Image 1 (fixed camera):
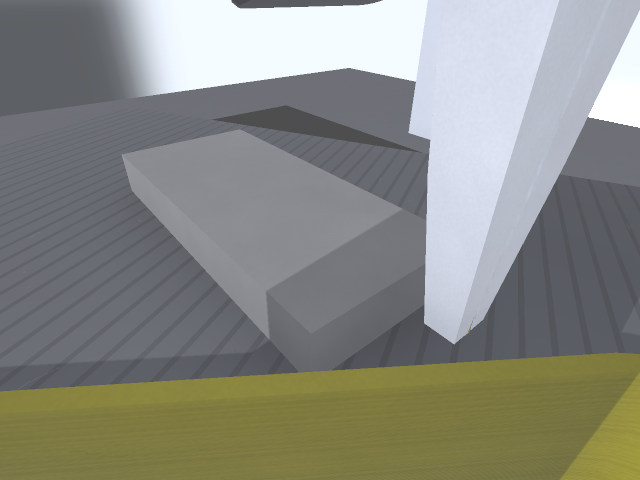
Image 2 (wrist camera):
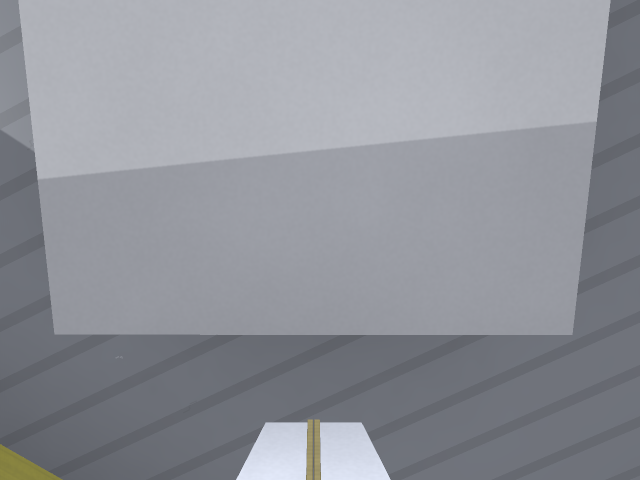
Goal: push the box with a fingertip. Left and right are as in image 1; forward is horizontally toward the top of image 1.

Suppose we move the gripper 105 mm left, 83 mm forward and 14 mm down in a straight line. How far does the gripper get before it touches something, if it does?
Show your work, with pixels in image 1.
Path of the gripper's tip: [452, 324] to [207, 227]
Height above the table: 21 mm to 6 mm
After 19 mm, a finger hits the box at [374, 293].
Answer: About 19 mm
